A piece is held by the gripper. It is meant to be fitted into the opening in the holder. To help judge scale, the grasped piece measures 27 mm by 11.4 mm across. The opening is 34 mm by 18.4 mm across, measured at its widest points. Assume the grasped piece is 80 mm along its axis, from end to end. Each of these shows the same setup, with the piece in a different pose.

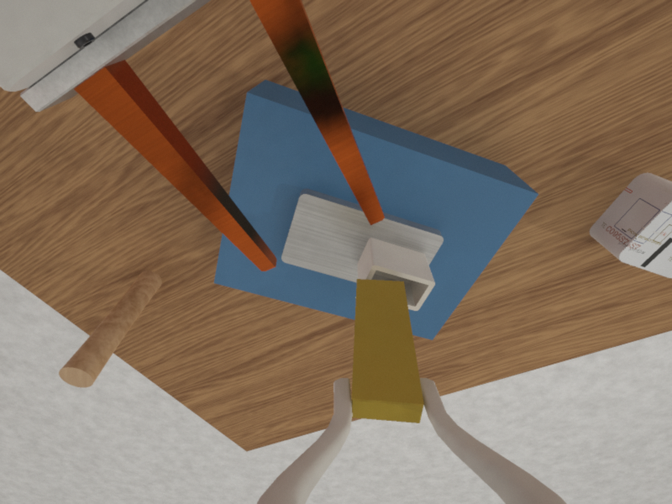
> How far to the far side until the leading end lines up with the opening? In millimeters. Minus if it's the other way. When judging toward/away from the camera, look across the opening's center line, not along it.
6.9

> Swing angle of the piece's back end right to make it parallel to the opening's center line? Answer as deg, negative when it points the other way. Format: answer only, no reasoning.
2.6

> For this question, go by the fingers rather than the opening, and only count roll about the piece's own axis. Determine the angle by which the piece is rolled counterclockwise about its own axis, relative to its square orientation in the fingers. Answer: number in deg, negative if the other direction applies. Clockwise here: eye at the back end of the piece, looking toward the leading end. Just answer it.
-0.1
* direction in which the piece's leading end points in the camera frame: [0.09, -0.50, 0.86]
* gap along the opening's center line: 4.5 mm

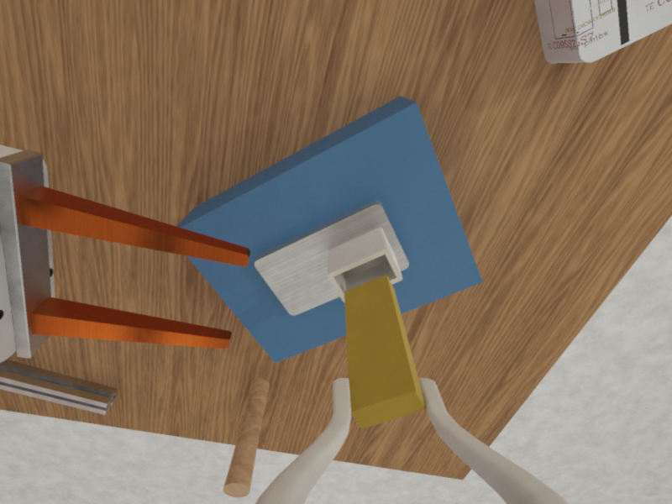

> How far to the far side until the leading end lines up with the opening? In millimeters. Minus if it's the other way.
-3.2

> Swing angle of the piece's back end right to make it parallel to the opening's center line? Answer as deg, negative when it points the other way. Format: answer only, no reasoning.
0.4

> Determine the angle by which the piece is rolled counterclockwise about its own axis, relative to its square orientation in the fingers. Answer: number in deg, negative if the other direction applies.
27.4
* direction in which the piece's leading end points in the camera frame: [0.01, -0.47, 0.88]
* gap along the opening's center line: 8.9 mm

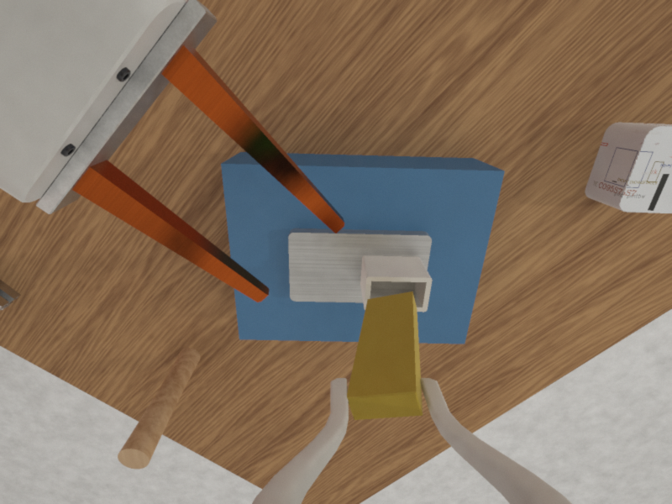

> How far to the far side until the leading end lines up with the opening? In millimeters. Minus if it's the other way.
2.0

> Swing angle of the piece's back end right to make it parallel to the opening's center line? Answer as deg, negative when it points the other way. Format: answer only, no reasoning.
10.1

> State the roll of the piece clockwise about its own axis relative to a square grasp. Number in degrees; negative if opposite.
-17.2
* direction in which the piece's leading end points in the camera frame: [0.20, -0.35, 0.92]
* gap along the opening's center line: 10.3 mm

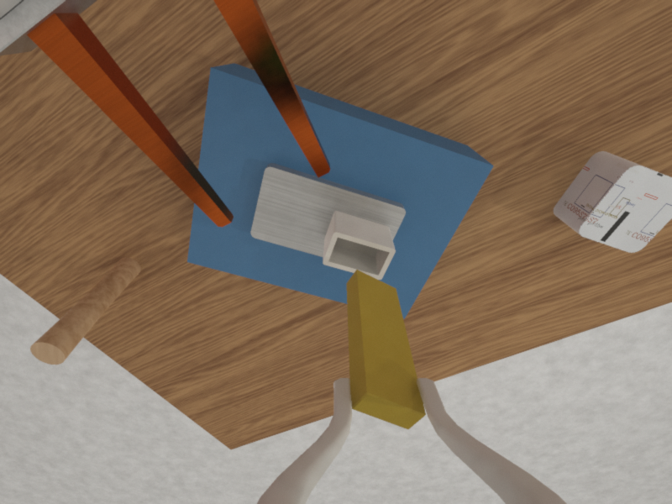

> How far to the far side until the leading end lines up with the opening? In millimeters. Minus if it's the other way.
-7.8

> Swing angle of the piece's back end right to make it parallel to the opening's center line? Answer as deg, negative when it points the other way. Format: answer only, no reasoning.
0.0

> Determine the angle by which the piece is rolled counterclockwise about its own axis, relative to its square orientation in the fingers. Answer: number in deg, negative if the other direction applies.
-29.4
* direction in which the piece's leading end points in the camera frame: [0.02, -0.52, 0.86]
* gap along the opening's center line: 19.9 mm

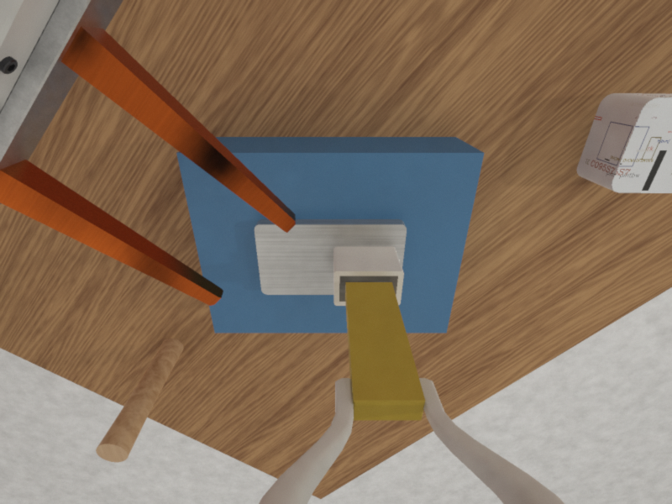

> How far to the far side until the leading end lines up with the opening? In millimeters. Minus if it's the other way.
0.0

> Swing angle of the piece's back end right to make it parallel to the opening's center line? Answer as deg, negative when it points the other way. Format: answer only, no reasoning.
0.0

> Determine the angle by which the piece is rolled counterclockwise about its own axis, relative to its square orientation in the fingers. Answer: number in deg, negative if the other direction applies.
0.0
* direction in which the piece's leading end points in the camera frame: [0.00, -0.47, 0.88]
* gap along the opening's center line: 1.1 mm

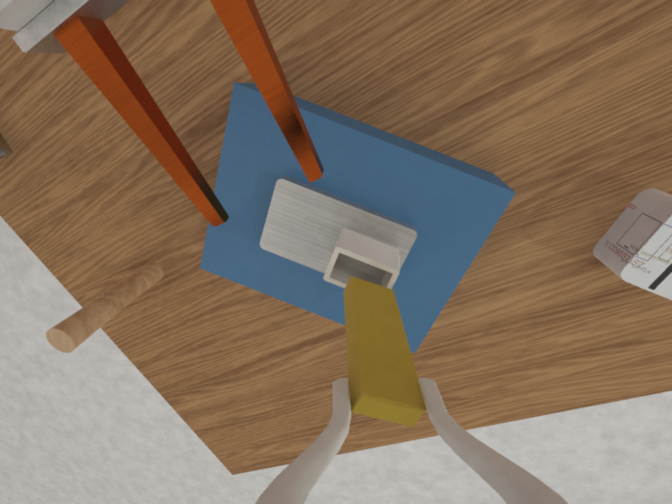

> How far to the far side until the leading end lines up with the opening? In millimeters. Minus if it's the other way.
-5.9

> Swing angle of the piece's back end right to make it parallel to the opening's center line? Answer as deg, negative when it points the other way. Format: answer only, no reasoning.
-10.1

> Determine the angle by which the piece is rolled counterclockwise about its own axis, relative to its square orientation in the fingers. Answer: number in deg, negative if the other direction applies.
-20.7
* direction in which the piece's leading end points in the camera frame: [0.00, -0.47, 0.88]
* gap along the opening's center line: 4.9 mm

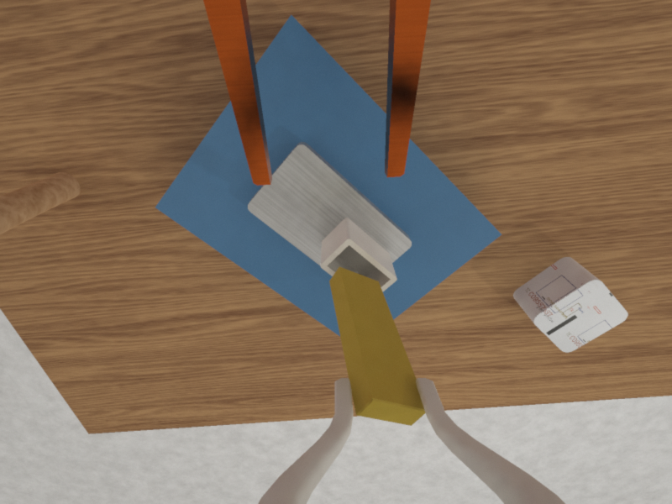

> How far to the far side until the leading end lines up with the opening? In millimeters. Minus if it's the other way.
-2.5

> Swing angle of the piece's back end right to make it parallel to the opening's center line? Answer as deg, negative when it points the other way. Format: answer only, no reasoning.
-6.7

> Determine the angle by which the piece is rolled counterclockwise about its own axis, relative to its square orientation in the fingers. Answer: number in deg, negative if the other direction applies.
-29.8
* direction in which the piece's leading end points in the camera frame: [-0.13, -0.56, 0.82]
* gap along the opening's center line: 4.0 mm

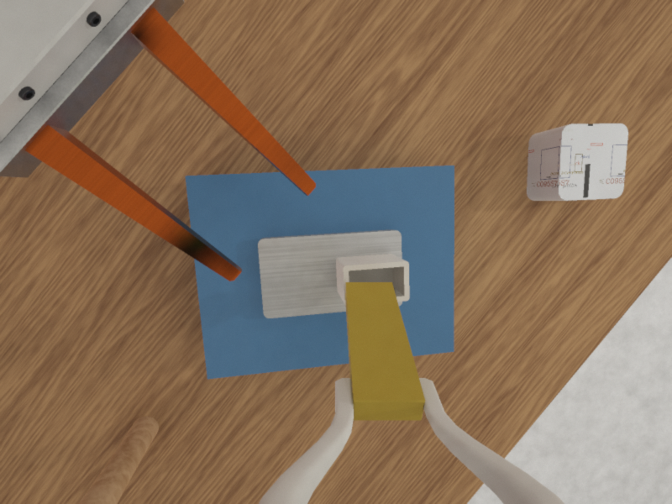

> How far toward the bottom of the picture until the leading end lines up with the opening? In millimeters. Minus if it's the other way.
-2.7

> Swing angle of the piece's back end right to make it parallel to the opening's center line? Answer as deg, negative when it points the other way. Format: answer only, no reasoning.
7.1

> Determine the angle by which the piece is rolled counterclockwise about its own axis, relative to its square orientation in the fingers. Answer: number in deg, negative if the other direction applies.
0.0
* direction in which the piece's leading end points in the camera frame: [0.00, -0.47, 0.88]
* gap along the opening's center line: 3.6 mm
